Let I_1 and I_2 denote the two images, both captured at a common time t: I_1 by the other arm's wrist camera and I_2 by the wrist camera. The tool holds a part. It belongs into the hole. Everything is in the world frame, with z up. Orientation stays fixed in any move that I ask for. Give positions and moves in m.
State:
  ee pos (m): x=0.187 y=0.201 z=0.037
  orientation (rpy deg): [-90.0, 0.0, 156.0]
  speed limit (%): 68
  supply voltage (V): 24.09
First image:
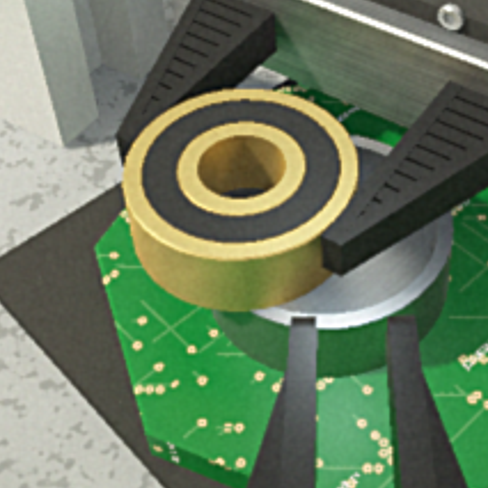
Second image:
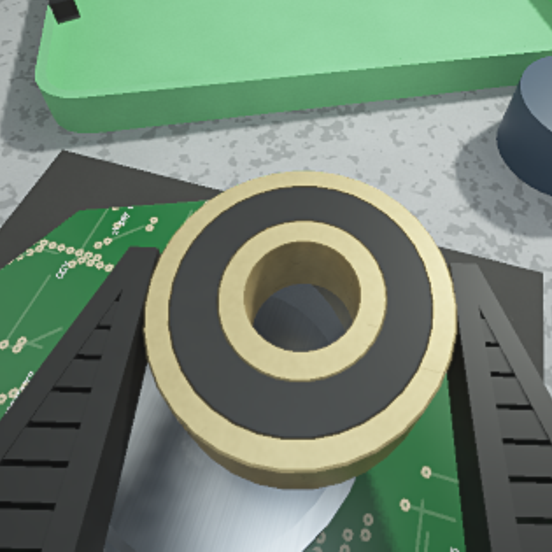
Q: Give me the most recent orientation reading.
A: [-90.0, 0.0, 156.0]

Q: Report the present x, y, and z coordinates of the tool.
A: x=0.187 y=0.201 z=0.037
